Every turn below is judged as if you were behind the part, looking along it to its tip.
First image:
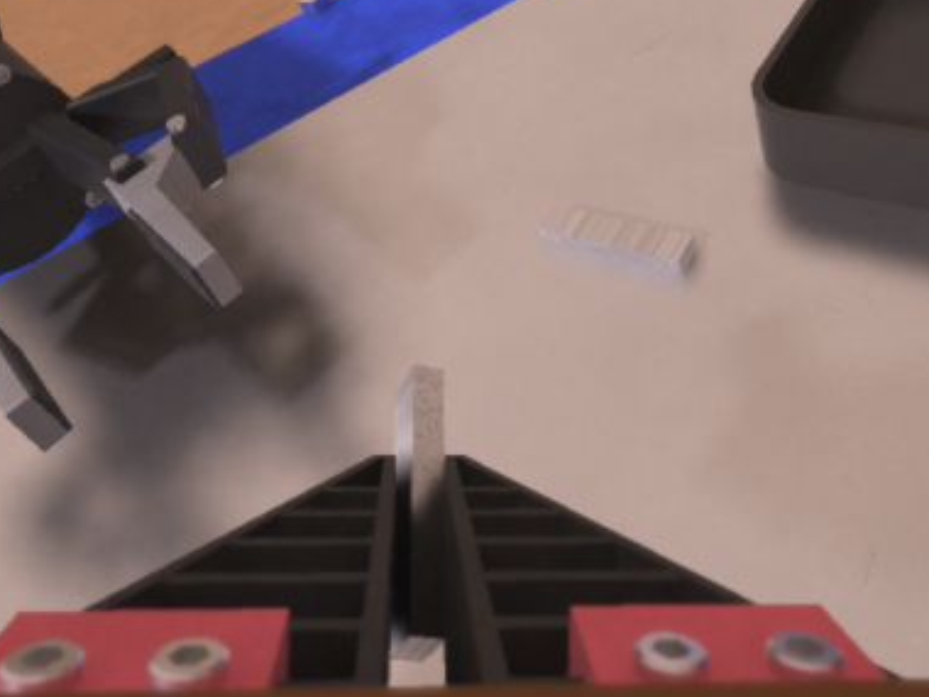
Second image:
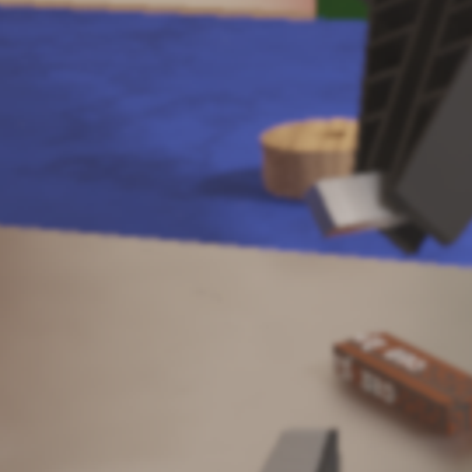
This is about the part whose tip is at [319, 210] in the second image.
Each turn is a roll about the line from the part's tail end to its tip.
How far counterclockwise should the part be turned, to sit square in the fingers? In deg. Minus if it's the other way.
18
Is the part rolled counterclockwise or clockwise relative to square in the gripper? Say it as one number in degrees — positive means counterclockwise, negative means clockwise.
-18
